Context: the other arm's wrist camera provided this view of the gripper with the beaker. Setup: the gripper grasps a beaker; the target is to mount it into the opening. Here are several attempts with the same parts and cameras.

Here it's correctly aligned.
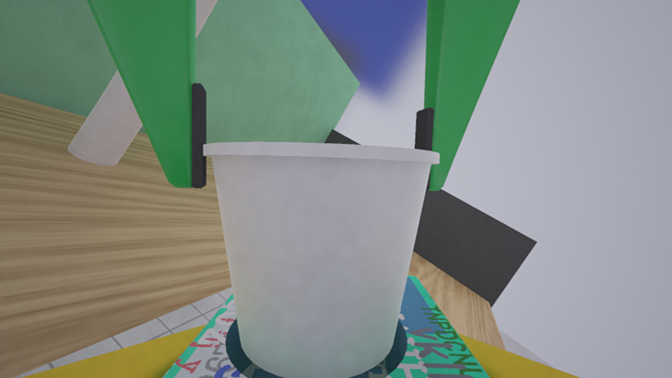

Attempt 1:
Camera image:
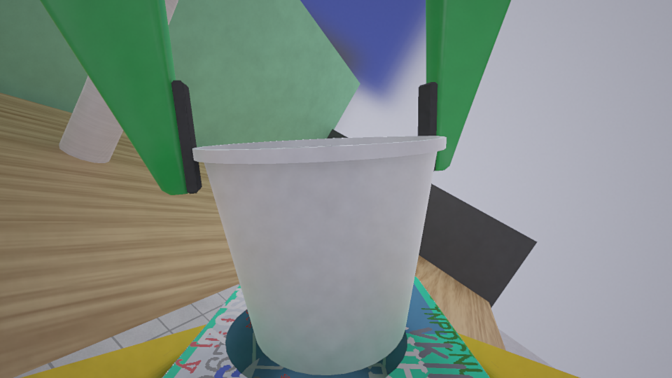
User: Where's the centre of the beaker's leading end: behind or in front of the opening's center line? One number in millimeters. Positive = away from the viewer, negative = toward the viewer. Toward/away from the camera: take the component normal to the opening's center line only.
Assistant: 1.0

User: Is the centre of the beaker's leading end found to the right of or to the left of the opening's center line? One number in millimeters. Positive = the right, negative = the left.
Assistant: 2.9
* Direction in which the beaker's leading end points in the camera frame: [0.04, 0.98, 0.19]

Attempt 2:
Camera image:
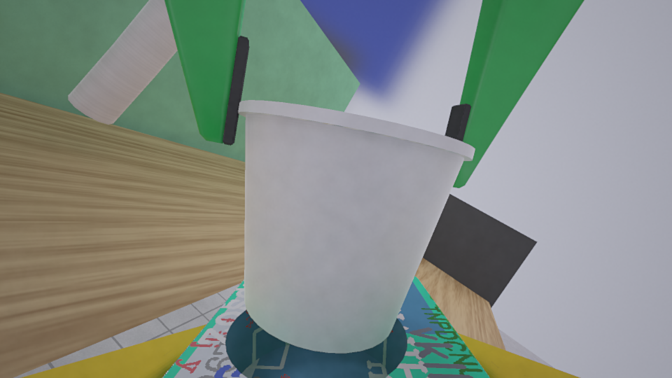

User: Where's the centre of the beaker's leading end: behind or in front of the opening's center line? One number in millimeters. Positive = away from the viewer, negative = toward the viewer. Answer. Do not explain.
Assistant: 1.4

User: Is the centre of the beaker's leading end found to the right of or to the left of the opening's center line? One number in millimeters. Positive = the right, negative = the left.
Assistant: 0.3
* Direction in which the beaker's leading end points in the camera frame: [-0.20, 0.97, 0.12]
